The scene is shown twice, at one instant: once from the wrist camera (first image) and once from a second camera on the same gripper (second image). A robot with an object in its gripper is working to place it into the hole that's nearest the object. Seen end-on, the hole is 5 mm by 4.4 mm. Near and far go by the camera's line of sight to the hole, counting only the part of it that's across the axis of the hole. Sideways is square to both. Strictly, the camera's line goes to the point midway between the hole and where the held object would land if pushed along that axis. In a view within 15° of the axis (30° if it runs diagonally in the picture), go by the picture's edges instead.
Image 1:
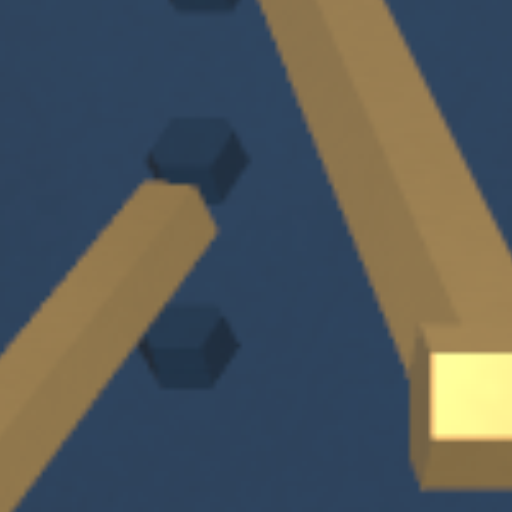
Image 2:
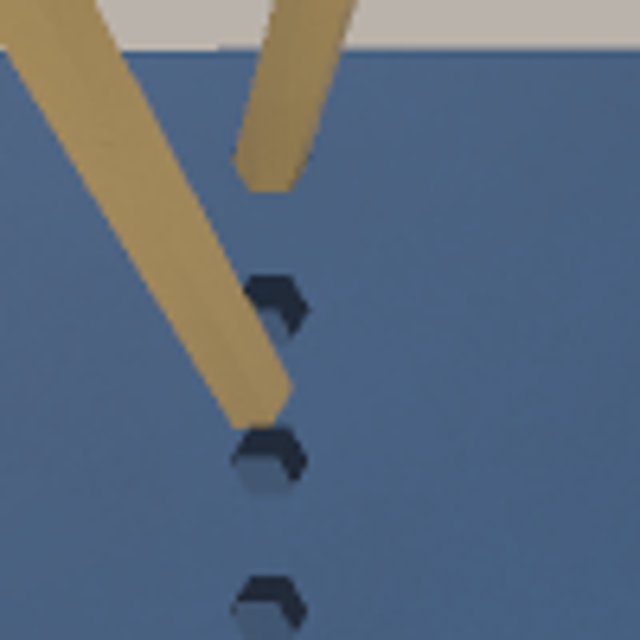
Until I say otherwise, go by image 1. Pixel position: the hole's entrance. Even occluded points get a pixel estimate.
[197, 160]
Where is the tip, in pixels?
[169, 223]
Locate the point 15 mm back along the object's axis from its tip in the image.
[83, 334]
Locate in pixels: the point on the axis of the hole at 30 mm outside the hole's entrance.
[268, 392]
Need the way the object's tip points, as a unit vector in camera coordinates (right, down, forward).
[0.33, -0.38, 0.86]
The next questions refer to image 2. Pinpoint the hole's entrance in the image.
[269, 461]
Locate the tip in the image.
[254, 393]
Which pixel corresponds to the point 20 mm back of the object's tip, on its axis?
[174, 250]
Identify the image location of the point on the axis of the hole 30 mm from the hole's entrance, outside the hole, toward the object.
[351, 250]
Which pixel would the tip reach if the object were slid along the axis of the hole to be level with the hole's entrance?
[233, 455]
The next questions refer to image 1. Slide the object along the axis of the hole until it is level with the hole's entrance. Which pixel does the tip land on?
[149, 152]
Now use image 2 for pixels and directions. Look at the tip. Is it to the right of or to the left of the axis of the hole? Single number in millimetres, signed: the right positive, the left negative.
-2.3
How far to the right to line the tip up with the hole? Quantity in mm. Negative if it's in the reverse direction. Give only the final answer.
2.3
